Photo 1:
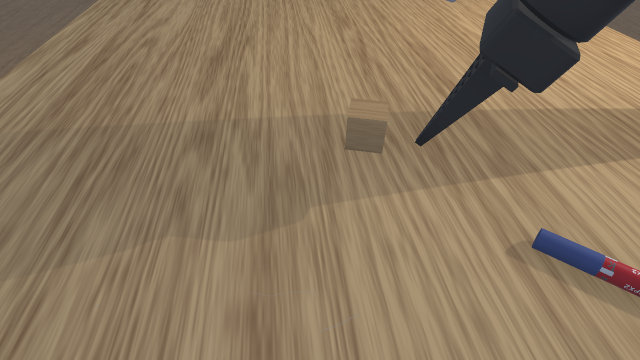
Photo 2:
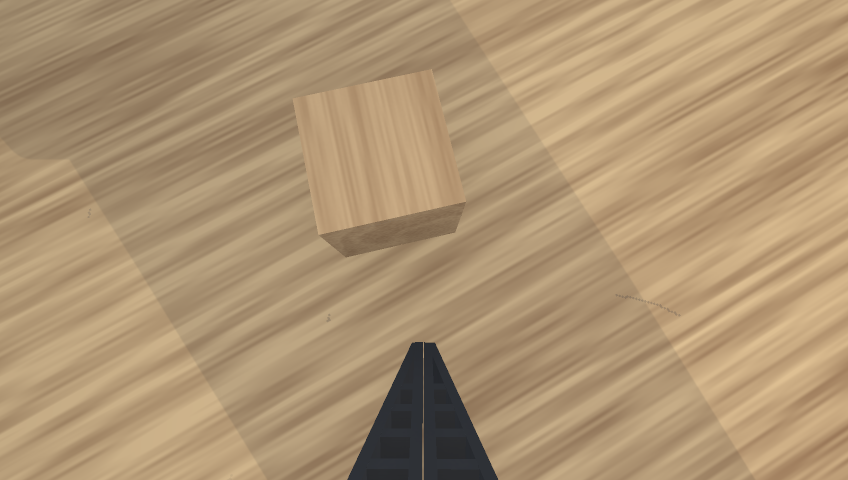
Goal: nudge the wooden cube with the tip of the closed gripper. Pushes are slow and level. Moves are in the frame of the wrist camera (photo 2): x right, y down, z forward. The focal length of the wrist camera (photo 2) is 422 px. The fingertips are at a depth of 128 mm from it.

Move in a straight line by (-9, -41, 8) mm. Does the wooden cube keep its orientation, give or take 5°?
Yes
